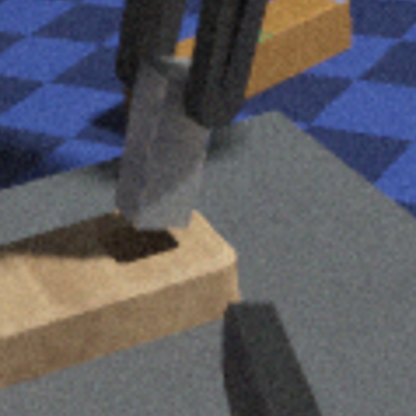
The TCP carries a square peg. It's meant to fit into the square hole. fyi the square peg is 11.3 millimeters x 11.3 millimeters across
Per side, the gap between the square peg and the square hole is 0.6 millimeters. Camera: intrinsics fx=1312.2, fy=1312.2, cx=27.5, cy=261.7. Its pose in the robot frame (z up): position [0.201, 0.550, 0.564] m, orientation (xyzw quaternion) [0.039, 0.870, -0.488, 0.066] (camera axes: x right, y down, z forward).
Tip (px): (151,214)
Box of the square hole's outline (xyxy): [94, 217, 182, 266]
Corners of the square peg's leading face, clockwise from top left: (111,201), (167,201), (191,228), (134,228)
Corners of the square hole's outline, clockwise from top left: (94,235), (156,217), (182,246), (118,266)
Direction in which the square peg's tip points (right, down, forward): [-0.14, 0.89, 0.44]
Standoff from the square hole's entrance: 4.7 mm
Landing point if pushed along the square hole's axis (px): (154,236)
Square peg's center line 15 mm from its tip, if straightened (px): (142,141)
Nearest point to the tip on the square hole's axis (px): (135,219)
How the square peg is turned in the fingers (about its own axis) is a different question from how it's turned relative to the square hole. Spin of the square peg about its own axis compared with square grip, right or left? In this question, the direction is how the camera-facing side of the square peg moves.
Left
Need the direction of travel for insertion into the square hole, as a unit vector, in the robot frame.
[0.00, 0.00, -1.00]
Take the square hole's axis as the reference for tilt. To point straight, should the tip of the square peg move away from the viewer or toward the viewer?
away
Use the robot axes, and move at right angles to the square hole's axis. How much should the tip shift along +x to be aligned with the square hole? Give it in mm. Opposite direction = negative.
3.0
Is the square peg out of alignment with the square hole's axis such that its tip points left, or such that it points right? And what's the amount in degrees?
17 deg left
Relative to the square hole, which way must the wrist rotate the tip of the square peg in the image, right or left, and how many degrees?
Right, 17 degrees
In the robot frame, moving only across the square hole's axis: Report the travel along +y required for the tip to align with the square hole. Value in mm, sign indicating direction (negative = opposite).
0.8
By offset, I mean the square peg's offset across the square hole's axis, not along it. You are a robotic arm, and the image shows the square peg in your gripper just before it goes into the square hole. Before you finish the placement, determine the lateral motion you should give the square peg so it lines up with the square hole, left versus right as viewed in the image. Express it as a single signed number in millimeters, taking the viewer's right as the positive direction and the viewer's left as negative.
-3.0 mm
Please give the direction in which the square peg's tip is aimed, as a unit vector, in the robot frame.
[0.29, 0.09, -0.95]
